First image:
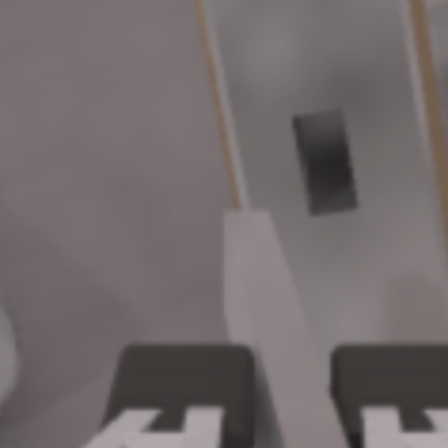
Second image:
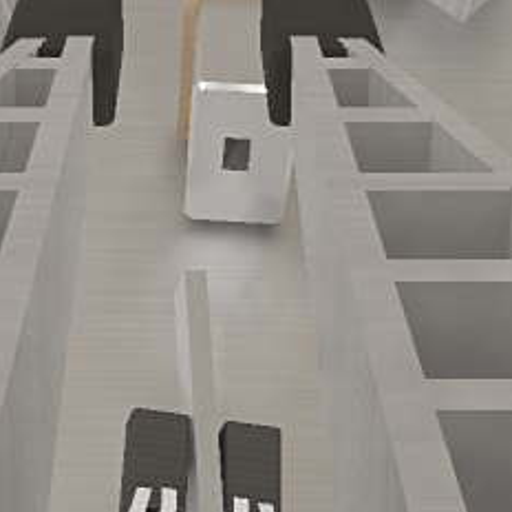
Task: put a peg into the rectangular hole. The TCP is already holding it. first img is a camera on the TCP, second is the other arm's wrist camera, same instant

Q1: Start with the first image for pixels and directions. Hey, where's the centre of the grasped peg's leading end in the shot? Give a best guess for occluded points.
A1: [245, 261]
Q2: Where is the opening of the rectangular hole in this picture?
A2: [325, 163]
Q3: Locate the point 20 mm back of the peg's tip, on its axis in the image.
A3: [268, 343]
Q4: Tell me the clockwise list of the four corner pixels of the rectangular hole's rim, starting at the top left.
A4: [291, 117], [342, 108], [359, 209], [309, 217]
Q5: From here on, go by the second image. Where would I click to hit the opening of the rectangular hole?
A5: [236, 154]
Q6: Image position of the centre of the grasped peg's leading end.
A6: [189, 282]
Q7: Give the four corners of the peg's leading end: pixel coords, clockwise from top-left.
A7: [184, 270], [206, 270], [195, 293], [173, 293]
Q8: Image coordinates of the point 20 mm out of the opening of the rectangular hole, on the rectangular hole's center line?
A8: [234, 238]
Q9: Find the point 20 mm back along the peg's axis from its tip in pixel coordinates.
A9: [196, 382]
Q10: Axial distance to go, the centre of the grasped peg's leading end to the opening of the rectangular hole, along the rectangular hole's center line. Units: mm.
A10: 30 mm
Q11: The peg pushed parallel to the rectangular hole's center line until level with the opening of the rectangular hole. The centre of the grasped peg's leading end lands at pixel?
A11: [197, 153]
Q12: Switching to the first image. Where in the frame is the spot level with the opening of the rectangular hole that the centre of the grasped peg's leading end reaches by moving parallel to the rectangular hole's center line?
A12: [252, 180]
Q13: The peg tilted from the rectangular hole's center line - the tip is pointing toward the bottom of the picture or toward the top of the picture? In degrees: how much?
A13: 3 deg up
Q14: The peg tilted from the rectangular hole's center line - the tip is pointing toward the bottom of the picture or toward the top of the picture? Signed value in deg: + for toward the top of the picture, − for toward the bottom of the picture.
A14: 3
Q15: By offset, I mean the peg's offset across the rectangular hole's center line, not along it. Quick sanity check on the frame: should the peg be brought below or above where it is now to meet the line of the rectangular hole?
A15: Above
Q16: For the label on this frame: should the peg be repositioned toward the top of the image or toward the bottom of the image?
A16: Top
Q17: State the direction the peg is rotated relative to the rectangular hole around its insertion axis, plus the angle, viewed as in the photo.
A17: clockwise, 10°
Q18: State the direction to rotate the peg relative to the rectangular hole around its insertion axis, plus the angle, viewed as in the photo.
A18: counterclockwise, 10°
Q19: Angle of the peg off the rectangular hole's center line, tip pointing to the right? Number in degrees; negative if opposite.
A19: -7
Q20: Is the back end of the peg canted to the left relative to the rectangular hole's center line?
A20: No
